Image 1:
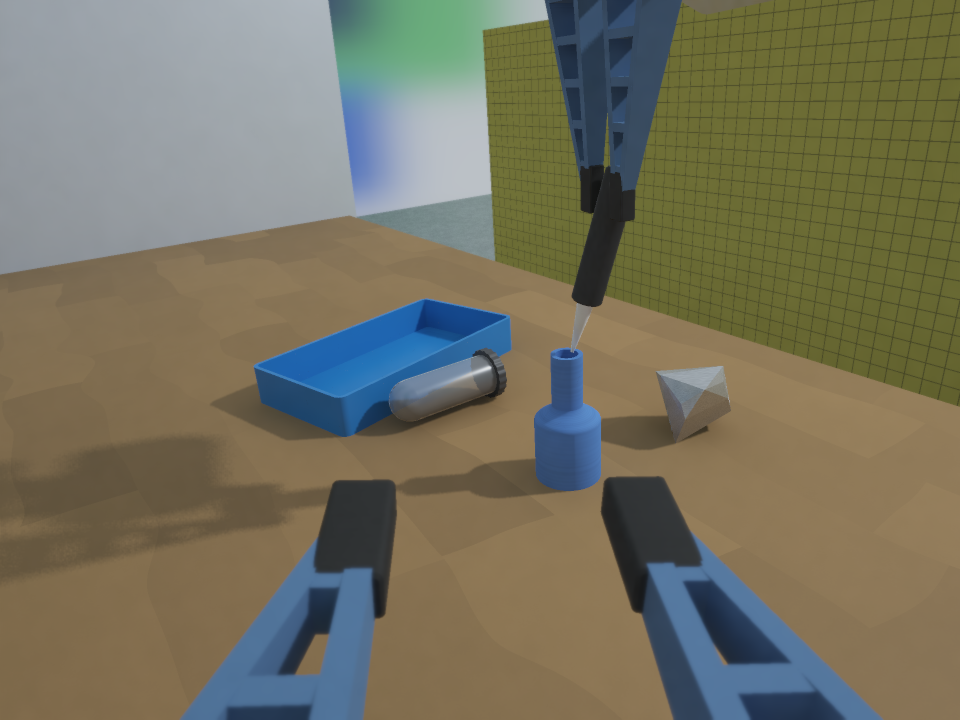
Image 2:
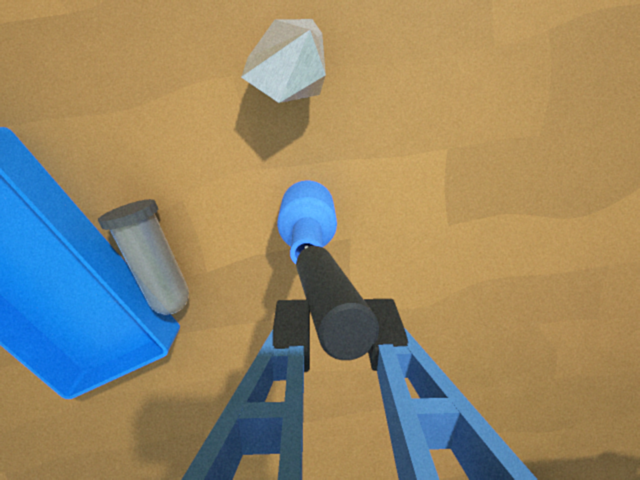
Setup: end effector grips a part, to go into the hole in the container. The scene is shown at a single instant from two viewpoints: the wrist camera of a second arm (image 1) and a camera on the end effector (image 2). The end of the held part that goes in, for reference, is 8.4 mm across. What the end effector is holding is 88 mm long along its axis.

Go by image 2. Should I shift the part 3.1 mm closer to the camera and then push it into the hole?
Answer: No. That move goes the wrong way. Tilt the part's back end 7° left and 13° farther from the camera, pivoting on its tip. Shift the part 3.1 mm farther from the camera. Then push it straight in.
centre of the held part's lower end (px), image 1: (572, 351)
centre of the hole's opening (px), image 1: (566, 353)
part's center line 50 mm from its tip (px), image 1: (599, 253)
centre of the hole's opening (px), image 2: (306, 253)
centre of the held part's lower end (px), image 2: (306, 248)
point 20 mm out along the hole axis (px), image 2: (306, 275)
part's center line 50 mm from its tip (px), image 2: (323, 282)
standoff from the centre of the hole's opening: 0.4 mm
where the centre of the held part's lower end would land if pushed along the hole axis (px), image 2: (306, 247)
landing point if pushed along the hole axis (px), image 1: (572, 352)
